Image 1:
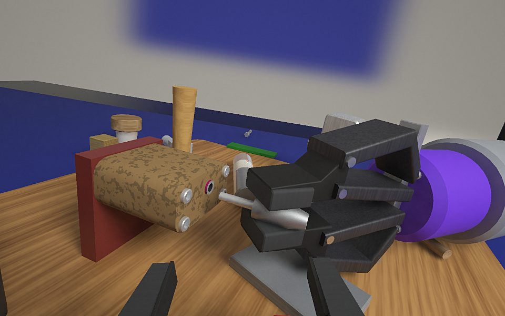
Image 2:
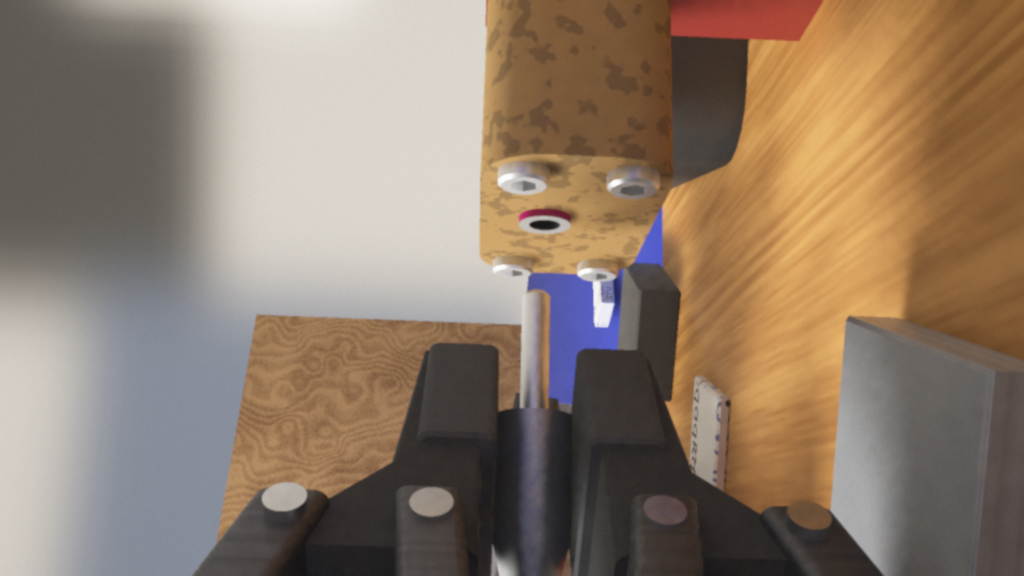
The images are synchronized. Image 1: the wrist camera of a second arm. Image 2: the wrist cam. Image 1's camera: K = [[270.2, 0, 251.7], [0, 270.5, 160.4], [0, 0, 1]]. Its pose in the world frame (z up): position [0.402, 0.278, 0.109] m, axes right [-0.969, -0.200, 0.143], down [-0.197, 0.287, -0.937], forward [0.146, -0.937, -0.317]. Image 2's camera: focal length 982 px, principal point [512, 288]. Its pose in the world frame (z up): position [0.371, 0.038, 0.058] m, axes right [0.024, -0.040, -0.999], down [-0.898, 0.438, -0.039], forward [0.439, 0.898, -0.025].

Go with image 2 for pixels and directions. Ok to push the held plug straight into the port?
No. Swing the held plug's rear end 2.1 deg away from the viewer, pivoting on its tip. Move the held plug 0.9 mm to the right and 6.0 mm toward the viewer. Then push it straight in.
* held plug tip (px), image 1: [219, 195]
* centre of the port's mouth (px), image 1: [210, 187]
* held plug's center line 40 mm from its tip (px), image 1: [302, 220]
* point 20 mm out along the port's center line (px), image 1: [246, 199]
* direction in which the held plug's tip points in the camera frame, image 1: [-0.93, -0.23, 0.27]
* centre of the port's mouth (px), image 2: [544, 224]
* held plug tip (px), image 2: [536, 292]
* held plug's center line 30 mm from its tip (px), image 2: [532, 503]
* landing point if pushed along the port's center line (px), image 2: [537, 238]
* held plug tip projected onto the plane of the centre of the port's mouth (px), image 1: [204, 190]
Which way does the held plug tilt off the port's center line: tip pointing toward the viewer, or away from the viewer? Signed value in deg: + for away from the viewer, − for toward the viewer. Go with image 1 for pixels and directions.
-1.9
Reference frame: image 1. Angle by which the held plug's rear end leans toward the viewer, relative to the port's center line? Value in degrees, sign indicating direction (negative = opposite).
-1.9
